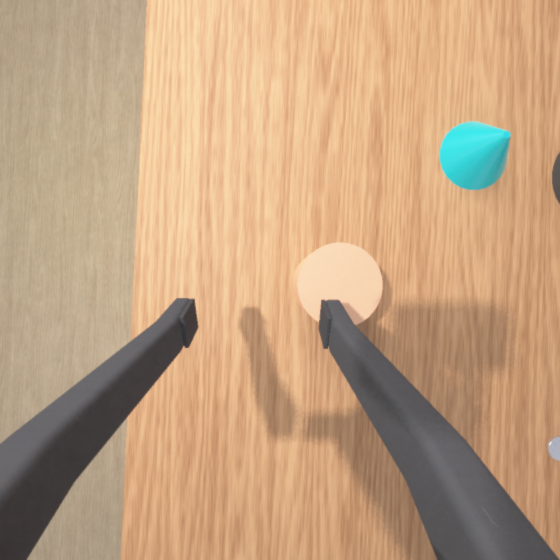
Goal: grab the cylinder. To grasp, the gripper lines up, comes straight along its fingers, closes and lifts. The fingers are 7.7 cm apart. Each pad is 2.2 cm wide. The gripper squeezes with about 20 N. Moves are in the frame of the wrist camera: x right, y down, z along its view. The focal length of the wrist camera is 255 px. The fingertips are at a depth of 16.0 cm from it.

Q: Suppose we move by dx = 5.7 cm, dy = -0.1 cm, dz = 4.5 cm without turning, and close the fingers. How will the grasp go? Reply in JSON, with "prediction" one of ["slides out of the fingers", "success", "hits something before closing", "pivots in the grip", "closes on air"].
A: {"prediction": "success"}
